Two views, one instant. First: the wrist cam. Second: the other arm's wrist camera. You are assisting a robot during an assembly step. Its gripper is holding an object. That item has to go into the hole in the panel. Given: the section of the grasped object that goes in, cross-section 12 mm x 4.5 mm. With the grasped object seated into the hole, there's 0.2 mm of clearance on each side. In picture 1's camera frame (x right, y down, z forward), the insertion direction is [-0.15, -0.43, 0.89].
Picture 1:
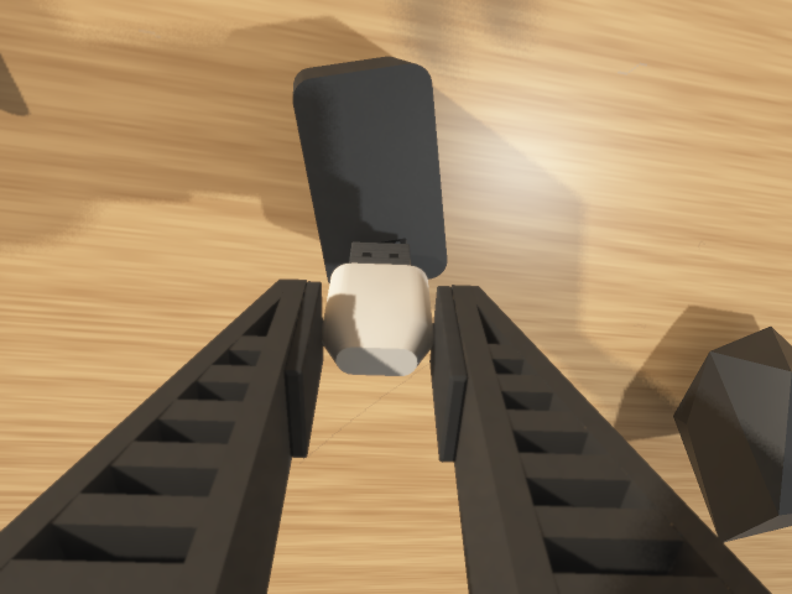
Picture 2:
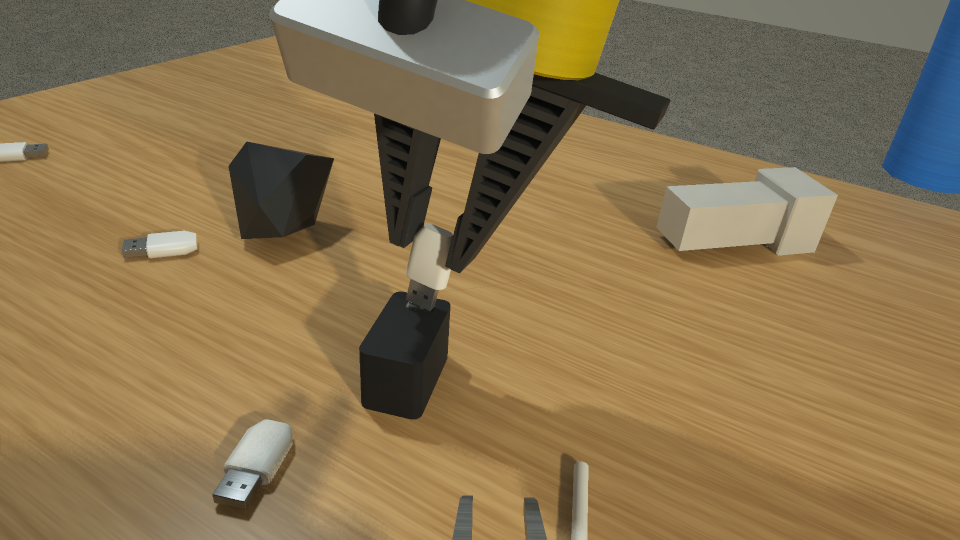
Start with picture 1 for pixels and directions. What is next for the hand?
Swing the object's back end 10° to the right and 3° toward the viewer, pivoting on its tip. Turn it 9° anticlockwise, as seen from its back end. Shift the object 1.3 mm away from the viewer. Then guide it straight in.

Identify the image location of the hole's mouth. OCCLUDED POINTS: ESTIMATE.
(379,253)

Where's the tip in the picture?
(380,252)

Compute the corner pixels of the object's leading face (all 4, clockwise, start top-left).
(351,241), (410,243), (408,262), (351,260)

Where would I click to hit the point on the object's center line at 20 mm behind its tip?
(378,304)

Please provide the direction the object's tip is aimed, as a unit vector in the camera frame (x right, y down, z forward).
[0.00, -0.53, 0.85]

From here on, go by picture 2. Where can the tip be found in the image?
(419,303)

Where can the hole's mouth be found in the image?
(420,306)

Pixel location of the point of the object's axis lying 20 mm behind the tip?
(429,264)

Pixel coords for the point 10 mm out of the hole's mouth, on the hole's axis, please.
(421,287)

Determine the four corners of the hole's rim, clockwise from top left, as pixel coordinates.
(409,300), (436,306), (433,312), (405,307)

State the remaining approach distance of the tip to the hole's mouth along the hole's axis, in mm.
2.6 mm

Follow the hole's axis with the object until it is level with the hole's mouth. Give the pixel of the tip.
(419,308)

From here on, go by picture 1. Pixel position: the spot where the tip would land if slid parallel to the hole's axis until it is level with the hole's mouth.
(378,247)
